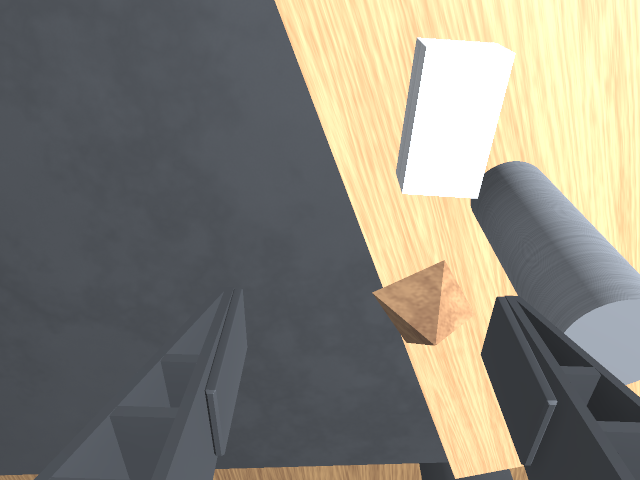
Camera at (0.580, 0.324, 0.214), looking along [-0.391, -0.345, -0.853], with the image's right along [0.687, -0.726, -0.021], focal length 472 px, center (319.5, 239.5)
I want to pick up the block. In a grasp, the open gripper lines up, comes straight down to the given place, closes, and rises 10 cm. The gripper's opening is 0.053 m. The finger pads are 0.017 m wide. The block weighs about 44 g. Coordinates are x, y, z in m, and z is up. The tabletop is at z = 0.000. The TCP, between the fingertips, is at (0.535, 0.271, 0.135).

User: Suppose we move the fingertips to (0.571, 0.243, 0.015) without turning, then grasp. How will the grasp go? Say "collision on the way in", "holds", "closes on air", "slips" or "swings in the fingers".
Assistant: holds
